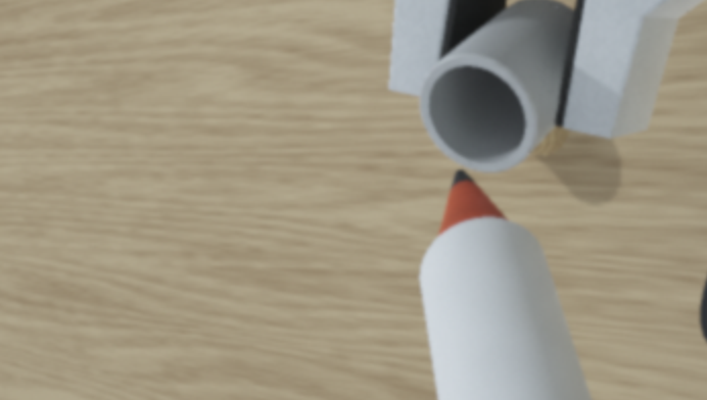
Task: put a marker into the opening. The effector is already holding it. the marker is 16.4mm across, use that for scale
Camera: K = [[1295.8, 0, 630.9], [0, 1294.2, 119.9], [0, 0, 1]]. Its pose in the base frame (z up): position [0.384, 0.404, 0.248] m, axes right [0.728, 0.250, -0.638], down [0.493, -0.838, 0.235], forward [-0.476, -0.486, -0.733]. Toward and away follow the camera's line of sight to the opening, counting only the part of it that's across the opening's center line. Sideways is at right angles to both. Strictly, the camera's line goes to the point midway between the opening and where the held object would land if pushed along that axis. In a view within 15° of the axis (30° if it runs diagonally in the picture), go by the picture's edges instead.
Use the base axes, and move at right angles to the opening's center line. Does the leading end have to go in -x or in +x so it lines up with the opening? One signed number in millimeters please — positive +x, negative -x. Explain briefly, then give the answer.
Move down in the image ≈ -4.8 mm, along [0.82, -0.47, -0.32]
Move away from the camera ≈ 0.5 mm, along [-0.43, -0.88, 0.17]
x: -4.8 × 0.82 + 0.5 × -0.43 = -4.2 mm
Answer: -4.2
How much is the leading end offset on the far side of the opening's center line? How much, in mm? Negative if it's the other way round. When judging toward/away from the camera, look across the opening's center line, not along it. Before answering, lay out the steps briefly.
Leading end at (460, 173), opening at (476, 115)
Gap along the axis ≈ 14.2 mm
Pushed straight in, it lands at (499, 135)
Its miss has a component of 2.7 px towards the camera
Scale that way ≈ 5.16 px/mm
Offset = 2.7 / 5.16 = 0.5 mm
Answer: -0.5
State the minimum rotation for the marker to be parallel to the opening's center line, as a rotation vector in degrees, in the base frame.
[7, -31, -3]
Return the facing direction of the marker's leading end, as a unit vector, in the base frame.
[-0.79, -0.13, -0.60]
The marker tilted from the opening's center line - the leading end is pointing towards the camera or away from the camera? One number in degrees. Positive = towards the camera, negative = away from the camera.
-23
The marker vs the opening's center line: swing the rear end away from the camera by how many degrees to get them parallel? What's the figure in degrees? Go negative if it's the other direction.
23
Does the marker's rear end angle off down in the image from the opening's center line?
Yes
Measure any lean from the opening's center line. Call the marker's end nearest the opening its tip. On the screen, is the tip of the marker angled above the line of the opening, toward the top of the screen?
Yes
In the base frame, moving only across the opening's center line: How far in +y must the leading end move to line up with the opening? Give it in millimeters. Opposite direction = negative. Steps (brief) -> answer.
Move down in the image ≈ -4.8 mm, along [0.82, -0.47, -0.32]
Move away from the camera ≈ 0.5 mm, along [-0.43, -0.88, 0.17]
y: -4.8 × -0.47 + 0.5 × -0.88 = 1.8 mm
Answer: 1.8
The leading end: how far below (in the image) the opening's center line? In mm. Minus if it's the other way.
4.8
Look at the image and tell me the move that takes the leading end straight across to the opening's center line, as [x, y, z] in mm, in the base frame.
[-4.2, 1.8, 1.6]
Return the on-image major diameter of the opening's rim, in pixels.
107 px
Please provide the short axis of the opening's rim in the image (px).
87 px
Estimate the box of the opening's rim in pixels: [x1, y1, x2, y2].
[428, 65, 525, 163]
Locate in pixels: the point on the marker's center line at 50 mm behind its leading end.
(507, 371)
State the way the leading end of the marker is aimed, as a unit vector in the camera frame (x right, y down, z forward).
[-0.22, -0.42, 0.88]
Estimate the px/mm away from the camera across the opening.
5.2
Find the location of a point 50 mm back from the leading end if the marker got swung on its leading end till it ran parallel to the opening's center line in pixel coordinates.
(270, 361)
